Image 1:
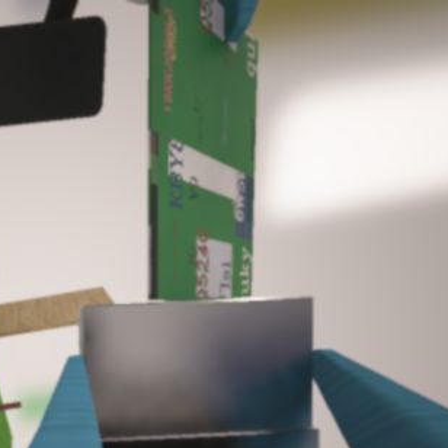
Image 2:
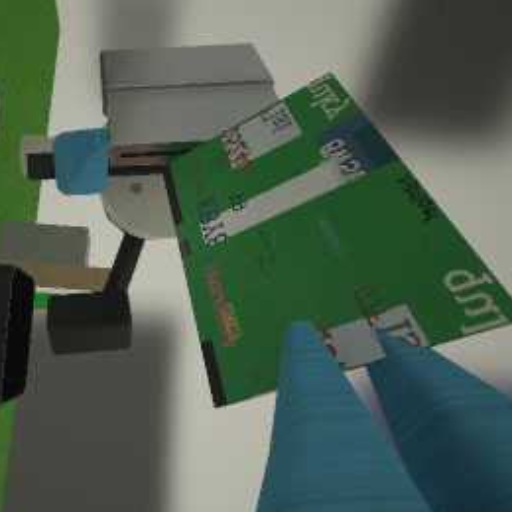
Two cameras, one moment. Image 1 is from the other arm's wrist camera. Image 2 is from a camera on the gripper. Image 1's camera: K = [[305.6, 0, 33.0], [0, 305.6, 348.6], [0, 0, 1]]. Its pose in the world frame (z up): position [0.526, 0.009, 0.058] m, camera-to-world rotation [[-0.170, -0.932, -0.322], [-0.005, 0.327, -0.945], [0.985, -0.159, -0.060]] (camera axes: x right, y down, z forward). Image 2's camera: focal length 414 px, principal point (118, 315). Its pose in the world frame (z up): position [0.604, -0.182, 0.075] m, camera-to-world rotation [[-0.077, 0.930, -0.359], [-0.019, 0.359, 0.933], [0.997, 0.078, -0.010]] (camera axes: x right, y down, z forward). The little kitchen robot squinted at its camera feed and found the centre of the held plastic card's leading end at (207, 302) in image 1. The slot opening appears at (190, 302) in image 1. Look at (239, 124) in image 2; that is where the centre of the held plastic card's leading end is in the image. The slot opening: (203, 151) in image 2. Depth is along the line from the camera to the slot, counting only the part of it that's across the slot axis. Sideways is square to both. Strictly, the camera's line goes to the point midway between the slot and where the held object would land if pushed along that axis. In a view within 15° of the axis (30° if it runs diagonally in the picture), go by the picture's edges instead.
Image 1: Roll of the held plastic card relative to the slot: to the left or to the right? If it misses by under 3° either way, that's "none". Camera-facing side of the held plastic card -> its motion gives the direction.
right
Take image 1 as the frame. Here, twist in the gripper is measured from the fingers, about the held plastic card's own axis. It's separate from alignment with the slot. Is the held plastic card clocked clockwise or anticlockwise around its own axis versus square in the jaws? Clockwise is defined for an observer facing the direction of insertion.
anticlockwise
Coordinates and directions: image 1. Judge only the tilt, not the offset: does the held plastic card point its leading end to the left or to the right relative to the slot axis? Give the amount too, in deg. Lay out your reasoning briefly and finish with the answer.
Leading end at (207, 302)
50 mm back along its center line: (209, 130)
If it were straight, that would be at (205, 132)
The difference has a component of 4.8 px to the right
At about 4.07 px/mm, that's 4.8 / 4.07 = 1.2 mm
Its back end leans asin(1.2 / 50) = 1° that way, so its leading end points to the left
Final answer: left, 1°
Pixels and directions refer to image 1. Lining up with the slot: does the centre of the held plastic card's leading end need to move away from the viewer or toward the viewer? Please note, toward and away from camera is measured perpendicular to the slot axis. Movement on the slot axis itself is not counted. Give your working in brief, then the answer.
Image 1: leading end at (207, 302), slot at (190, 302)
Image 2: leading end at (239, 124), slot at (203, 151)
Let g be the gap along the axis, d the offset away from image 1's camera, and s the offset to the right in image 1
s ≈ 4.2 mm
In image 1 it looks -0.4 mm out along the axis: 1.0 g - 0.07 d = -0.4
In image 2 it looks 12.4 mm across the axis (right is positive): 0.79 d + 0.62 s = 12.4
Solving: g = 0.5 mm, d = 12.4 mm
Final answer: toward
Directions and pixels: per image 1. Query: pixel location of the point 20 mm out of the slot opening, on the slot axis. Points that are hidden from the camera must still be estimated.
(189, 228)
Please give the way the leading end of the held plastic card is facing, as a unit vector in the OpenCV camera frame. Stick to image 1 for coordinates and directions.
[0.02, 1.00, 0.07]
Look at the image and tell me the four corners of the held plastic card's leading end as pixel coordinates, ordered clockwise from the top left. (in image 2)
(164, 164), (325, 74), (325, 77), (166, 166)
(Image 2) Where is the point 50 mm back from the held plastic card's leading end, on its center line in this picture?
(289, 236)
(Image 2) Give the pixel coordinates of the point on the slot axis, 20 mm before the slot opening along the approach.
(215, 189)
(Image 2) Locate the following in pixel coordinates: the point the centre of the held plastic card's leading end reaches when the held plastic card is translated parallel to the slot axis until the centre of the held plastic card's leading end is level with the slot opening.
(238, 123)
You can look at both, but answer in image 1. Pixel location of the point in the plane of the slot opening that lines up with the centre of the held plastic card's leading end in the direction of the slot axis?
(207, 303)
